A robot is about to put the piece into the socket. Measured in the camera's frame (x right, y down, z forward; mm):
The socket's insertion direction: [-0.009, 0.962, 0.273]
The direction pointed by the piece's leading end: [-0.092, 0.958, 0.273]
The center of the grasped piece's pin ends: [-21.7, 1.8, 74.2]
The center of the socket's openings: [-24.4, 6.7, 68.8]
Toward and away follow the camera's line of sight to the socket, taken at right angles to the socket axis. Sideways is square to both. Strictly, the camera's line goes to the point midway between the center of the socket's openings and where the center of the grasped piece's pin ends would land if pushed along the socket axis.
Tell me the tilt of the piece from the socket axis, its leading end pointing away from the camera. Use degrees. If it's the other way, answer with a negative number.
+1.6
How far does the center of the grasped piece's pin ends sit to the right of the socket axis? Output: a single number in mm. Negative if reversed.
+4.7
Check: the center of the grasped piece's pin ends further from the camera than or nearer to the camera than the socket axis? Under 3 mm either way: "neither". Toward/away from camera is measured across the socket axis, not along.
Further
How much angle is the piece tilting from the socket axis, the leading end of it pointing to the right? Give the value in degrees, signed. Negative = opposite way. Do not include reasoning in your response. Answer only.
-4.6
